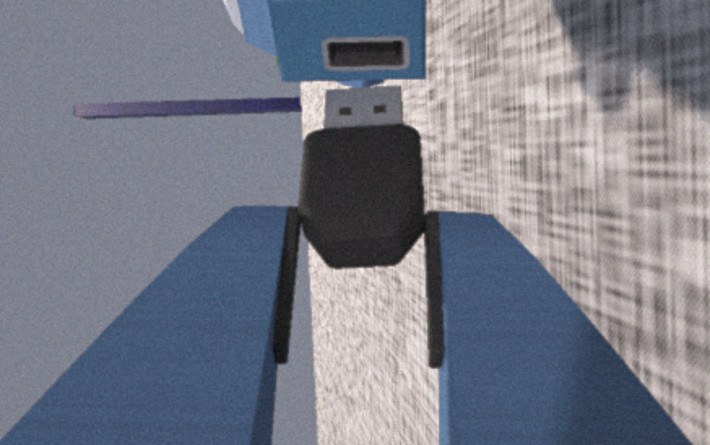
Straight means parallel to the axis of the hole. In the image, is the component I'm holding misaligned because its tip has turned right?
No
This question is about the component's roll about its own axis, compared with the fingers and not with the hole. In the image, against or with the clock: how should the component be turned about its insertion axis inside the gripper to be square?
with the clock
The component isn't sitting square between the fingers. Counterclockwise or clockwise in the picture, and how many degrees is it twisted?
Counterclockwise, 7°
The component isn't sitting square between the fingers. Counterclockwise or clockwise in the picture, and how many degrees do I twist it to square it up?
Clockwise, 7°
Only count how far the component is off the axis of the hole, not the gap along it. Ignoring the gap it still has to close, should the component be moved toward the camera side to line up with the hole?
Yes
